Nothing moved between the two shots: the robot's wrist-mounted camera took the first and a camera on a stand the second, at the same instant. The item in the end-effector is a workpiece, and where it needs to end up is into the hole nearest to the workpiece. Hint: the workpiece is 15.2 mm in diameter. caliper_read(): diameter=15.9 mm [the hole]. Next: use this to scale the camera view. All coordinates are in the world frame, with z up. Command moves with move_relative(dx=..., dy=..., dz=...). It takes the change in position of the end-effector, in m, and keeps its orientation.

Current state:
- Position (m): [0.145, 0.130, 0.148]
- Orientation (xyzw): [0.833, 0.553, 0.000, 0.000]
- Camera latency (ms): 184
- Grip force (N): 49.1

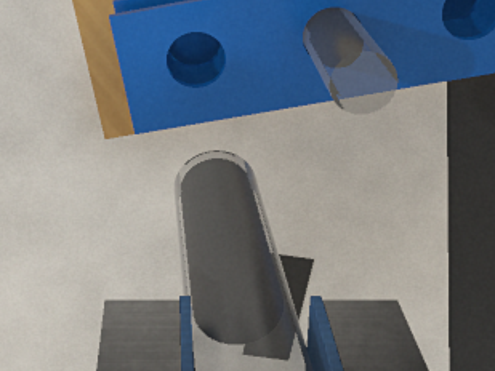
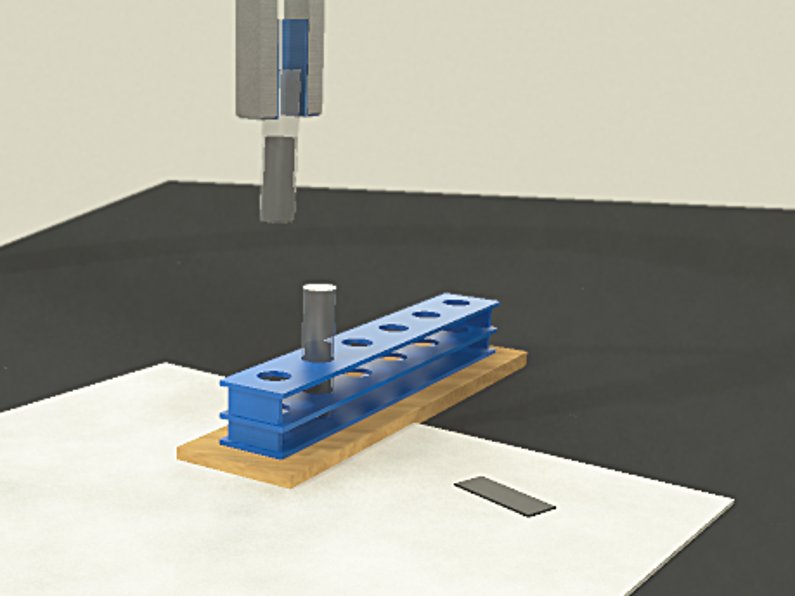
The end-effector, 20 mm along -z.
move_relative(dx=0.000, dy=0.000, dz=-0.020)
